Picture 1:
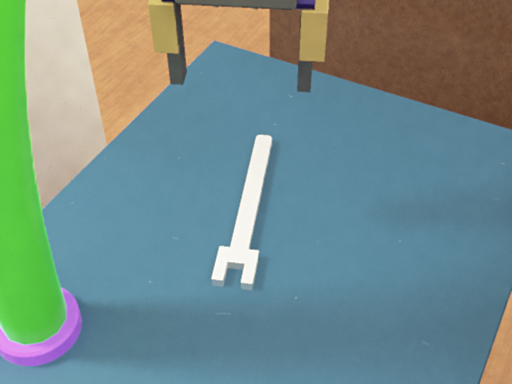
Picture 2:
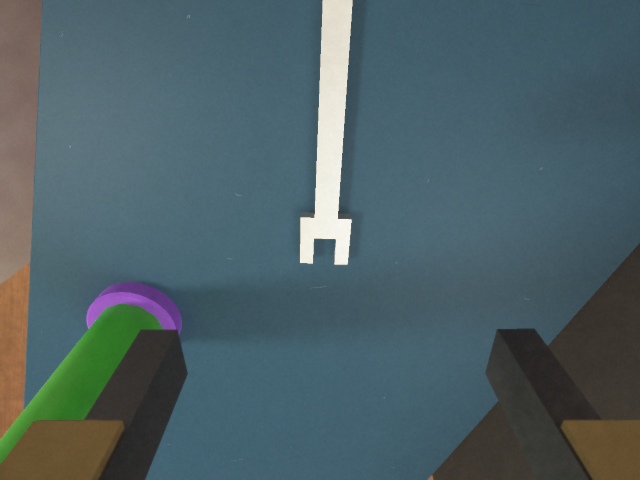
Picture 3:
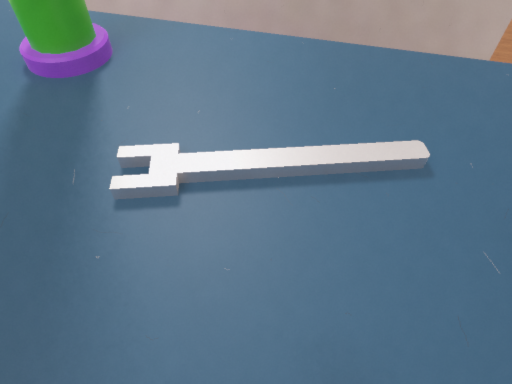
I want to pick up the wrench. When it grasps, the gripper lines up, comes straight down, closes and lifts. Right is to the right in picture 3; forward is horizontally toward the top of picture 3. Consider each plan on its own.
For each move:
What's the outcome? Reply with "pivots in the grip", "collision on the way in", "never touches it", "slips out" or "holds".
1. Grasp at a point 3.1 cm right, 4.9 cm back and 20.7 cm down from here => collision on the way in
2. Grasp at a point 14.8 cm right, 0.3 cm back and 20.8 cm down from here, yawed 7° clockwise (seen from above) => pivots in the grip
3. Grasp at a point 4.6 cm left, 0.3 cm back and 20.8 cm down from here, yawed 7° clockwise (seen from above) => pivots in the grip
